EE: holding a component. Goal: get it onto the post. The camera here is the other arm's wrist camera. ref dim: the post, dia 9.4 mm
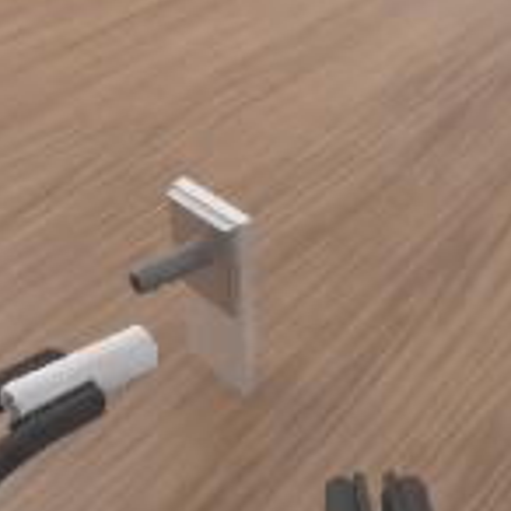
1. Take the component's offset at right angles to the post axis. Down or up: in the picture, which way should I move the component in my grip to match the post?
up

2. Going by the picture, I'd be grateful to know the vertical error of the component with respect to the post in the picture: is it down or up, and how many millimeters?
Down, 17 mm

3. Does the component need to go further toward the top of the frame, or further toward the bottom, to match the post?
Further toward the top

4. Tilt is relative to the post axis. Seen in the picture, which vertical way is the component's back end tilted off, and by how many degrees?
Up, 2°

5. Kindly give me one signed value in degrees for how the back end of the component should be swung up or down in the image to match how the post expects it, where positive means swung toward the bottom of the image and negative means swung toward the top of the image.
+2°
